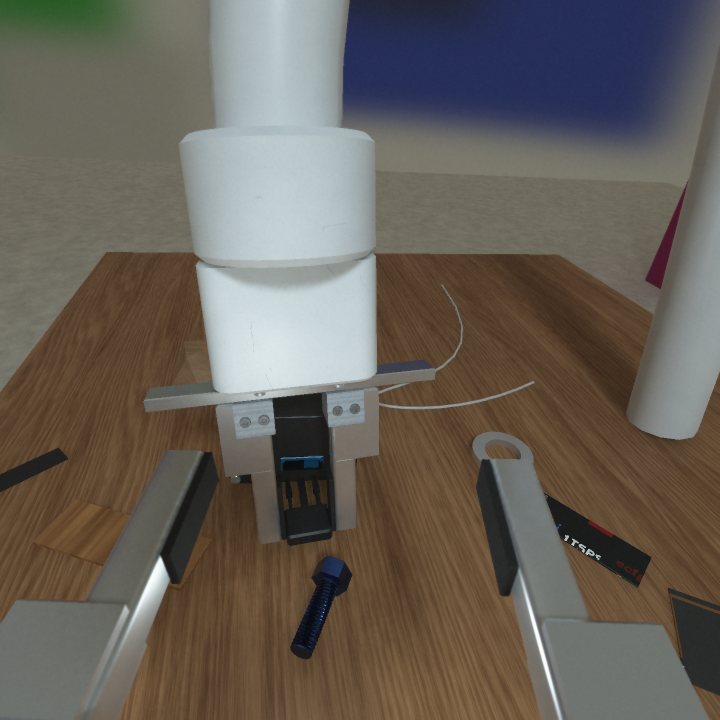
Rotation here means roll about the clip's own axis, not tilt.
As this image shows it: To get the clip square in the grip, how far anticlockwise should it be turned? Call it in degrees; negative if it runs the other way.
0.0
